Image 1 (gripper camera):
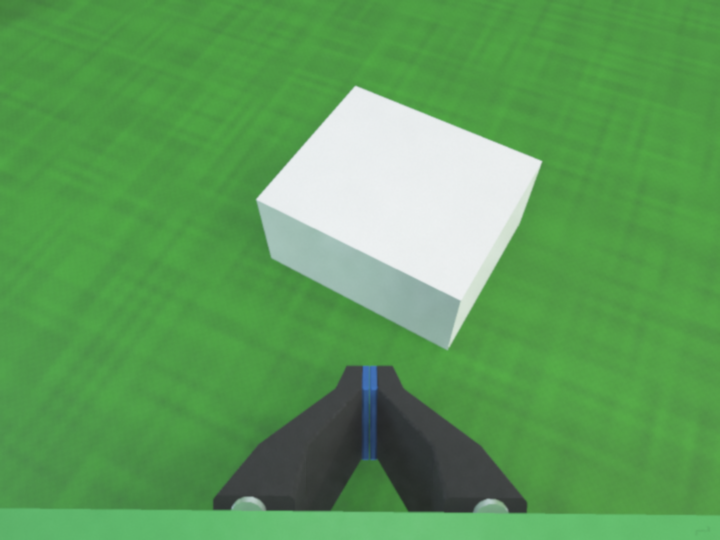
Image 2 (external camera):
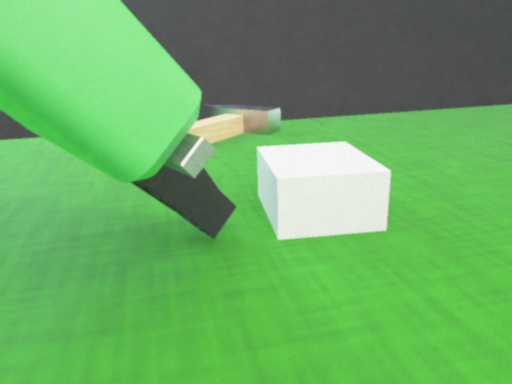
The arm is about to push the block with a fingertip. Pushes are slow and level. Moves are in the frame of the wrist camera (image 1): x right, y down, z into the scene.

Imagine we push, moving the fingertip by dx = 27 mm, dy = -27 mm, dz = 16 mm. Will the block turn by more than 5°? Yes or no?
Yes
